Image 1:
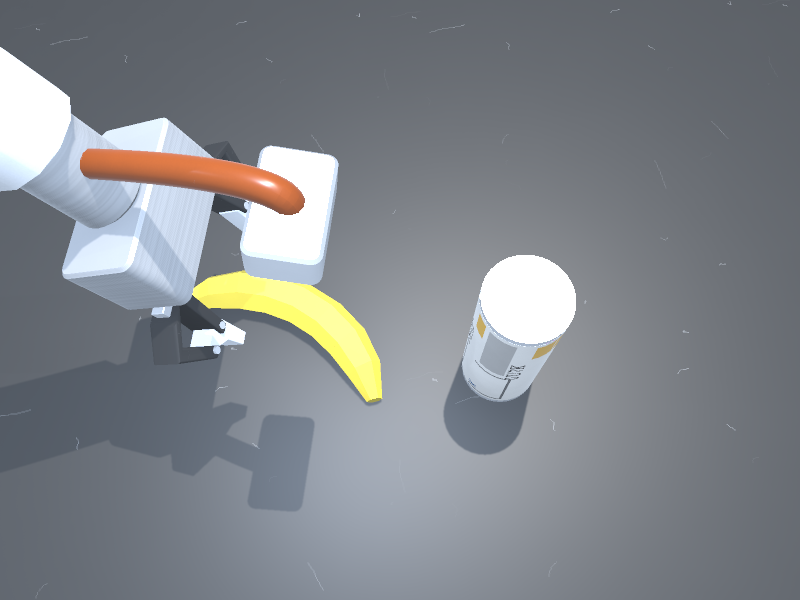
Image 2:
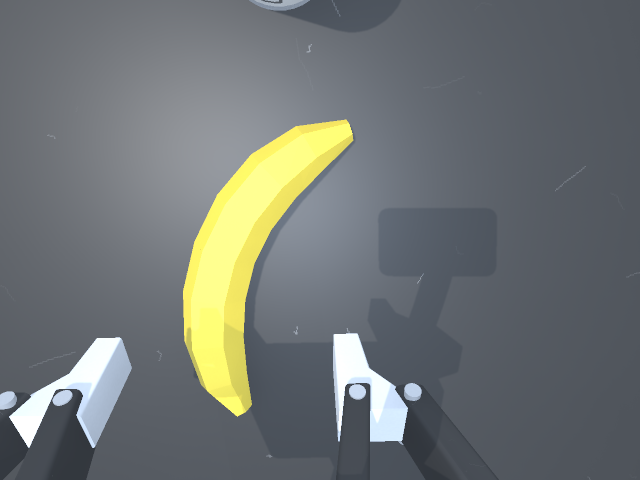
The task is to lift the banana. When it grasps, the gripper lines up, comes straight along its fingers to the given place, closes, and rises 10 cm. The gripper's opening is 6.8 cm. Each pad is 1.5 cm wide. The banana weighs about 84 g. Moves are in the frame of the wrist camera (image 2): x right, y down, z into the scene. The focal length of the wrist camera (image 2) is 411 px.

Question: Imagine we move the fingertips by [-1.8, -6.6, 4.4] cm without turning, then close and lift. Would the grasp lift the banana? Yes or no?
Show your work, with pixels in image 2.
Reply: Open fingertips: [131, 175] and [288, 174]
Their height above the table: 3.8 cm
Way in: clear.
Between the pads: nothing. They close 0.8 cm short of it.
Answer: No

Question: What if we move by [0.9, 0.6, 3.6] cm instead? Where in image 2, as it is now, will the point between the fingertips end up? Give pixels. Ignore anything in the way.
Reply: [269, 343]

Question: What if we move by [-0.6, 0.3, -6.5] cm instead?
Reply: [111, 474]

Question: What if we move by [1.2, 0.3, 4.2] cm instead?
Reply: [278, 333]

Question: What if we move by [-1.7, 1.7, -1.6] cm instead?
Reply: [160, 427]

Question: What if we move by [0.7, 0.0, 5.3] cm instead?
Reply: [270, 320]

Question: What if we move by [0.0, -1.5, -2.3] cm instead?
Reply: [212, 318]

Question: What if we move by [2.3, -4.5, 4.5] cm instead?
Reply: [305, 222]

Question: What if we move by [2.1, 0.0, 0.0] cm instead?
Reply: [294, 351]
